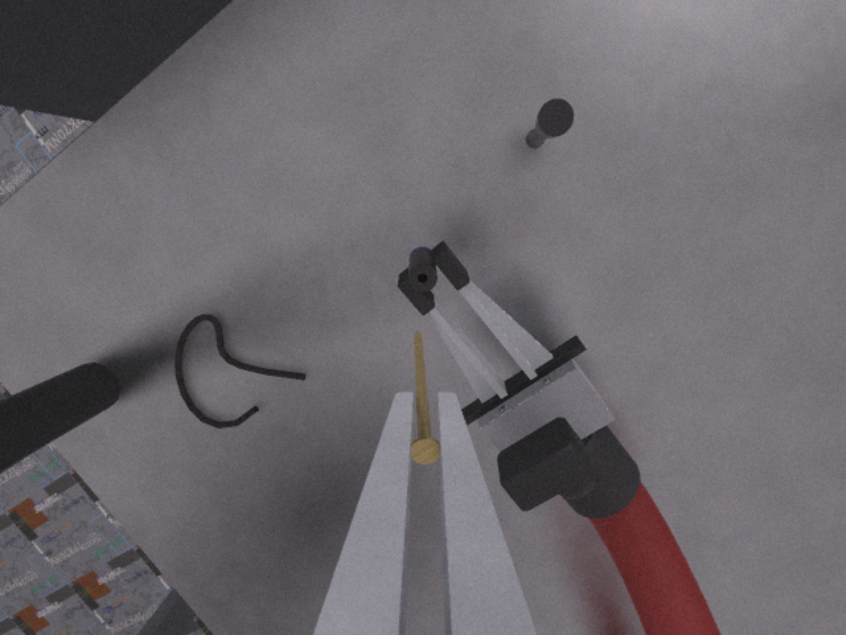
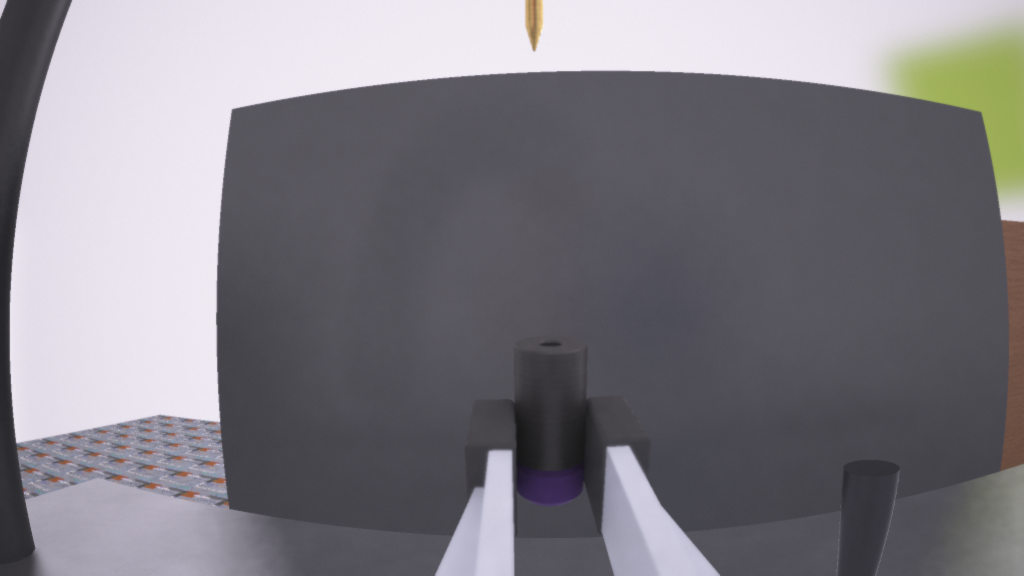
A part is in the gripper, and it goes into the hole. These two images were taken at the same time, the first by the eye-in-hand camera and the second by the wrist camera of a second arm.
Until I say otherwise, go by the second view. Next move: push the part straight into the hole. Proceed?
No. Tilt the part's tail end 2.2 deg further from the camera, pivoting on its tip. Shift the part 2.7 mm to the right. Then slide it straight in.
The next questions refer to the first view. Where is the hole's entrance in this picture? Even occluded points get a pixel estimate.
(422, 278)
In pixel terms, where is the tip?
(417, 331)
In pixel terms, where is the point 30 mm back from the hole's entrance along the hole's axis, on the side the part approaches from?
(422, 298)
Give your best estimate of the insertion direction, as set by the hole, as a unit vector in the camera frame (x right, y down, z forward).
[-0.01, -0.41, 0.91]
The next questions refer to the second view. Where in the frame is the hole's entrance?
(550, 343)
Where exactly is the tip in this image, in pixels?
(534, 51)
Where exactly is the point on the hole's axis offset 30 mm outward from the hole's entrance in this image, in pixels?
(549, 204)
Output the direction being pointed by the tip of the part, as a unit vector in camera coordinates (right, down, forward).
[0.00, 0.98, 0.18]
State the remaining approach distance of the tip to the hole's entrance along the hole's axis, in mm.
63.8 mm
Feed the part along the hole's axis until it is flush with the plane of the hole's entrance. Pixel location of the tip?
(538, 343)
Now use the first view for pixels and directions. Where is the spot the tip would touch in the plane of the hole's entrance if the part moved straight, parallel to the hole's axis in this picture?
(418, 281)
